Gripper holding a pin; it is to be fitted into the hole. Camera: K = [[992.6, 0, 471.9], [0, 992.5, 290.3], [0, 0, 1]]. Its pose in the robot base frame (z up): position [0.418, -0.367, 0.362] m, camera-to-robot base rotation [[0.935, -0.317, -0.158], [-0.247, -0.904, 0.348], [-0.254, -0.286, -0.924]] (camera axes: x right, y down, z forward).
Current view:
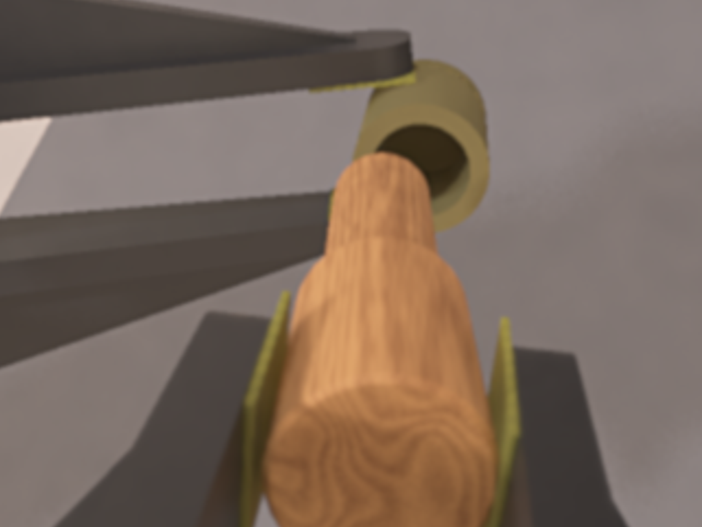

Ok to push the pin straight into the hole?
No. Tilt the pin's back end 3° left and 6° away from the camera, pivoting on its leading end. Move the pin 4.7 mm right. Then guide it straight in.
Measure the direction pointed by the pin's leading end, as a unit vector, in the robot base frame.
[-0.11, 0.68, -0.72]
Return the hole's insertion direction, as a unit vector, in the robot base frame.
[0.00, 0.73, -0.68]
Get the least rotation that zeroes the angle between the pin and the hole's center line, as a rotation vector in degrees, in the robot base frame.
[4, -4, -4]
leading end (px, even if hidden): [382, 195]
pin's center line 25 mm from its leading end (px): [382, 263]
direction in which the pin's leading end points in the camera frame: [-0.08, -0.38, 0.92]
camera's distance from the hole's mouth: 14.0 cm
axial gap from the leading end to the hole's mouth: 11.0 mm
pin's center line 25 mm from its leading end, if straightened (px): [365, 284]
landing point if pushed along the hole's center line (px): [387, 165]
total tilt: 7°
